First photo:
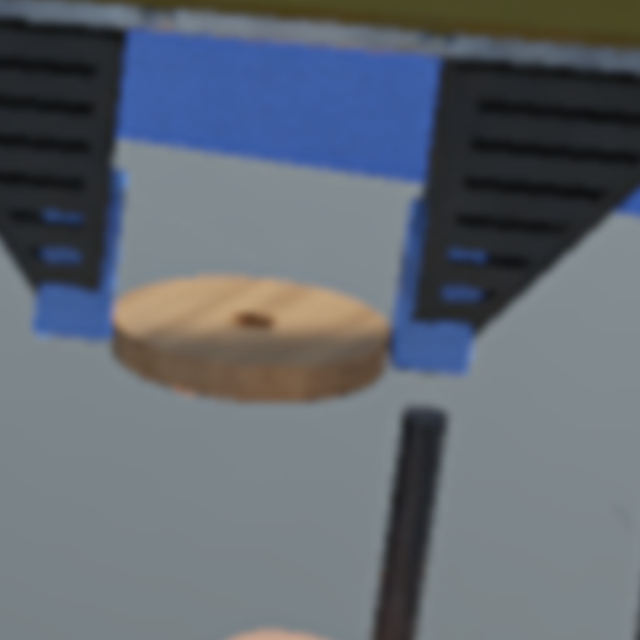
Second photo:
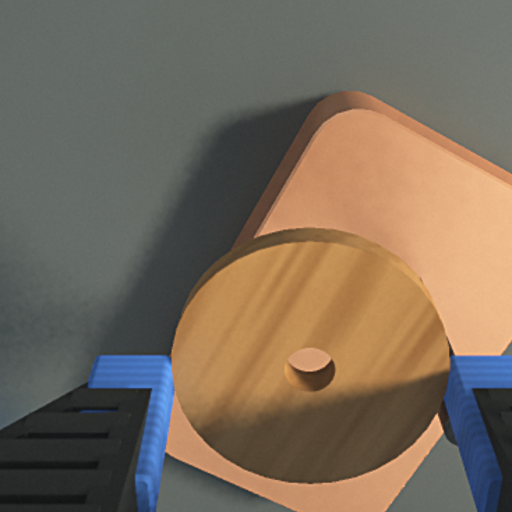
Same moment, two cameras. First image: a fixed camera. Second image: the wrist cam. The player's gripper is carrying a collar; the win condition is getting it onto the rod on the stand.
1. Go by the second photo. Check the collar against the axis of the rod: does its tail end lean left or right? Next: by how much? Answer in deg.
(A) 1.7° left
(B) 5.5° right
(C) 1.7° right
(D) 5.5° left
A

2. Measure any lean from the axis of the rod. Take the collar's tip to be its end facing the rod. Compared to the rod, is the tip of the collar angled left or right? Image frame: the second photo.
Right.

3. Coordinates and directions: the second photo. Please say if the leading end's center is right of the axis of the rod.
No

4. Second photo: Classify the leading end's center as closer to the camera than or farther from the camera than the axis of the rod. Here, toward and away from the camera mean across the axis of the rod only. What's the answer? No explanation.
Closer

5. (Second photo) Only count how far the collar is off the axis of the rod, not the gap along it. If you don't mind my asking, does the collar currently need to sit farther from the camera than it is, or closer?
farther
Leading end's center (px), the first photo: (247, 357)
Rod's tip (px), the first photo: (425, 413)
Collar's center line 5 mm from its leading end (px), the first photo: (250, 322)
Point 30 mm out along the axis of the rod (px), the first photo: (457, 192)
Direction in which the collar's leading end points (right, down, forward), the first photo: [-0.03, 0.92, 0.38]
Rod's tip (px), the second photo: (464, 429)
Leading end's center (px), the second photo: (309, 350)
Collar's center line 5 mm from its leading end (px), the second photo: (309, 369)
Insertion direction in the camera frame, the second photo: [-0.01, -0.35, 0.94]
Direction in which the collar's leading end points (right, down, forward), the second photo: [0.02, -0.35, 0.94]
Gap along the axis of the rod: 1 mm
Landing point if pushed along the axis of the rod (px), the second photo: (308, 347)
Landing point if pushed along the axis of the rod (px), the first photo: (247, 362)

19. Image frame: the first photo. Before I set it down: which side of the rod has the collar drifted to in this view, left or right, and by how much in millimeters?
Left, 24 millimeters

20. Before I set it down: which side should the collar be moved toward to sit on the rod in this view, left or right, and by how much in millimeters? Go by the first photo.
Right, 24 millimeters
